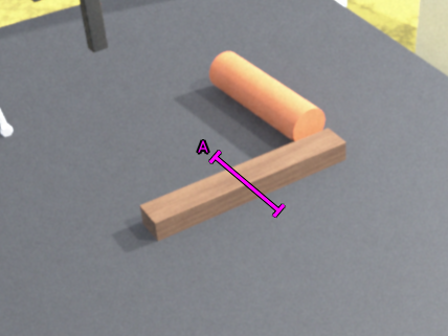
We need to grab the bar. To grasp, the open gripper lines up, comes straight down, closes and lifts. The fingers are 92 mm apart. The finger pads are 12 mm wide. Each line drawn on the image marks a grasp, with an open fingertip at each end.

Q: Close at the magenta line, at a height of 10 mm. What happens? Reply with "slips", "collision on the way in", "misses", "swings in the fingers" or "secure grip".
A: secure grip
